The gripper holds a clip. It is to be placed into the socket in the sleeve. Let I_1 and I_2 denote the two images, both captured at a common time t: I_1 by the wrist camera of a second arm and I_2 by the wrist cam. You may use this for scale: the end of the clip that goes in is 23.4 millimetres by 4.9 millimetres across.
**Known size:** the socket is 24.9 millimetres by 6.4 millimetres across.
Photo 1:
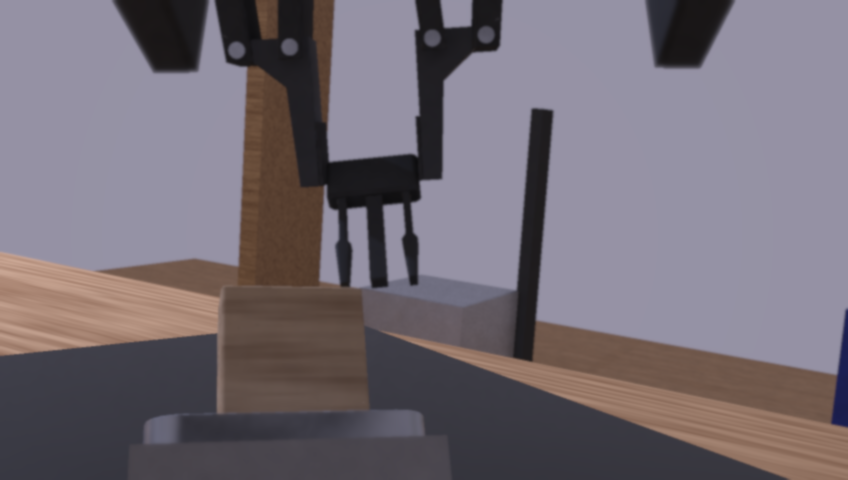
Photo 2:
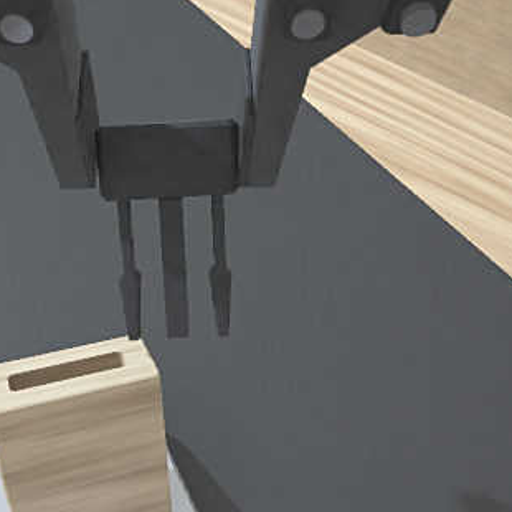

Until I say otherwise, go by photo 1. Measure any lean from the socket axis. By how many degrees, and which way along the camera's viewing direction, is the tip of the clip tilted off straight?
11° toward the camera

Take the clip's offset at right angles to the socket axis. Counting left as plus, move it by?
24.2 mm

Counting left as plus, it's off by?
-24.2 mm

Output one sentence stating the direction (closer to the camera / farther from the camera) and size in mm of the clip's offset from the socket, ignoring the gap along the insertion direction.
The clip is 2.8 mm farther from the camera.

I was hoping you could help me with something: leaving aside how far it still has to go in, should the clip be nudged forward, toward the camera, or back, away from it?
forward
